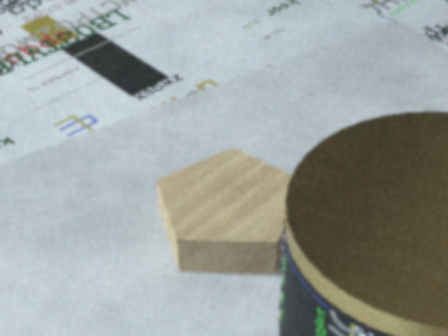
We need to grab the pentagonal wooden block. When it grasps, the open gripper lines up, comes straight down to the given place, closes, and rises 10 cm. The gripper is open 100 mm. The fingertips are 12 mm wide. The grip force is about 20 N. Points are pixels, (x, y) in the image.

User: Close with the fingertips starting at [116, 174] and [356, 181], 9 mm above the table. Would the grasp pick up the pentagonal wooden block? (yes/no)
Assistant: no
